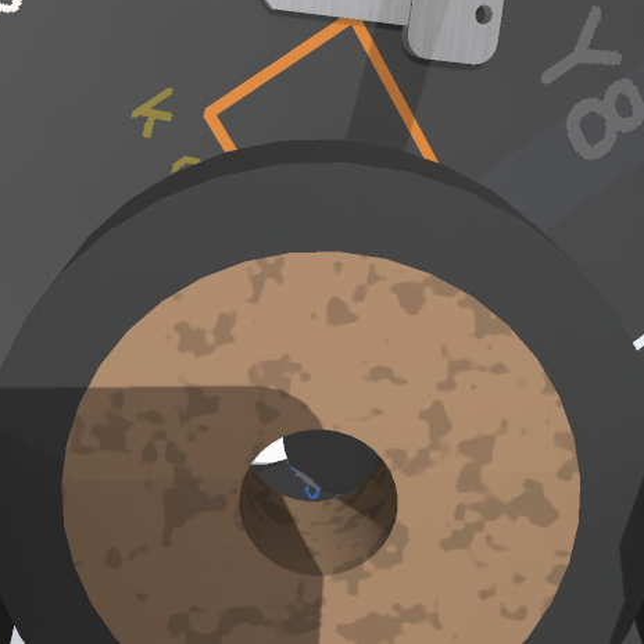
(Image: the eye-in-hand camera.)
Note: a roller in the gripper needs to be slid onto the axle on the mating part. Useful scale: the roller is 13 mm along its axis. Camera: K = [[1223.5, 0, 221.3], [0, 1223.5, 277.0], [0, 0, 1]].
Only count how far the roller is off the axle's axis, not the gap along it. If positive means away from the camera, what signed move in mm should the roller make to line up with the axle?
+1 mm

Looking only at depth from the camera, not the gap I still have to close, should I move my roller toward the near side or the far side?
Toward the far side.

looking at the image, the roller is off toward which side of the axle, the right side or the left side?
the left side

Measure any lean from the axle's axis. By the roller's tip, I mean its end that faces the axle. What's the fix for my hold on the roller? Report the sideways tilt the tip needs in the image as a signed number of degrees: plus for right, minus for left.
4.6°

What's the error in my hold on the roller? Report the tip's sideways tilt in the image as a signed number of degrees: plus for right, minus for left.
-4.6°

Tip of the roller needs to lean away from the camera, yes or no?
Yes

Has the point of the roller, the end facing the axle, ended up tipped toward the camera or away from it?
Toward the camera

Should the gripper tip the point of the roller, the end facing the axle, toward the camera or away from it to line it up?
Away from it
